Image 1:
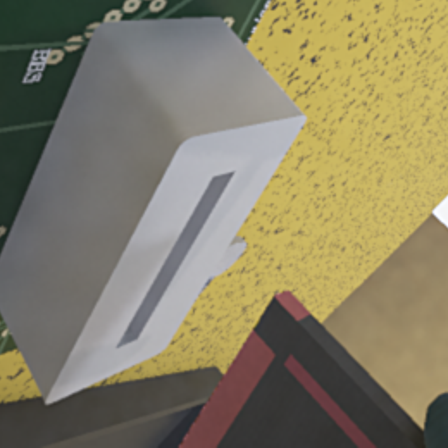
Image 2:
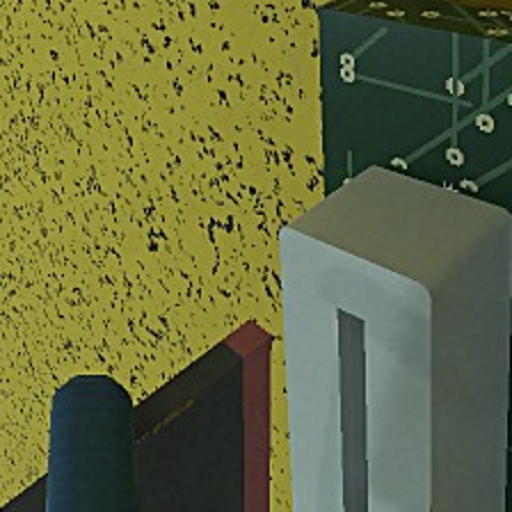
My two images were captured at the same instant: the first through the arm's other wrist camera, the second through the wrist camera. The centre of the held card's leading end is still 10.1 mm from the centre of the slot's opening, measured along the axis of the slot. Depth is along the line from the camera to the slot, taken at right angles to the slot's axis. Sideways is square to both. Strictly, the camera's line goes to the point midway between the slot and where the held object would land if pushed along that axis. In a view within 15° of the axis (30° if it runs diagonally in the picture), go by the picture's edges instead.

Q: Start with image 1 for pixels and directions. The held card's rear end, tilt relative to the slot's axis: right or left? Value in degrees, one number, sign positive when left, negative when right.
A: -7
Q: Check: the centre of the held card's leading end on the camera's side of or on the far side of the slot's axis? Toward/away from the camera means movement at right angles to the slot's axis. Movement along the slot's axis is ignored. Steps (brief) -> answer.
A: Image 1: leading end at [218, 389], slot at [171, 265]
Image 2: leading end at [261, 436], slot at [353, 435]
Let g be the gap along the axis, d the offset away from image 1's camera, and s the offset to the right in image 1
s ≈ -2.3 mm
In image 1 it looks 11.5 mm out along the axis: 0.92 g + 0.39 d + 0.01 s = 11.5
In image 2 it looks -4.4 mm across the axis (right is positive): -0.93 d - 0.38 s = -4.4
Solving: g = 10.1 mm, d = 5.7 mm
So: Far side
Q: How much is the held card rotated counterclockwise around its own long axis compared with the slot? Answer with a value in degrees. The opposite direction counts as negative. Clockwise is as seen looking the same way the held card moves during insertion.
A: -9
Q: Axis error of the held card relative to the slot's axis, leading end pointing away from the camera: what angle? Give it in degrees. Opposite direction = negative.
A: +1
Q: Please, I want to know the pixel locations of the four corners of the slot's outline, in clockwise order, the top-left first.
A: [212, 176], [235, 170], [137, 339], [115, 349]
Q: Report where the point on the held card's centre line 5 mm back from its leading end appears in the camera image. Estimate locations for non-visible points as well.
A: [254, 432]
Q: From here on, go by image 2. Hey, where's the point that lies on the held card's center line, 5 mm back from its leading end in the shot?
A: [216, 476]
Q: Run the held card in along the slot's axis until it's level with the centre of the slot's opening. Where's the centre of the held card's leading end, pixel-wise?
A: [336, 369]
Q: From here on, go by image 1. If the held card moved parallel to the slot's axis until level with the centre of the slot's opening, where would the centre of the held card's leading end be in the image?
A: [162, 300]
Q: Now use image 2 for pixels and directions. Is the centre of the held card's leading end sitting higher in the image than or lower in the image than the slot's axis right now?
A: Higher
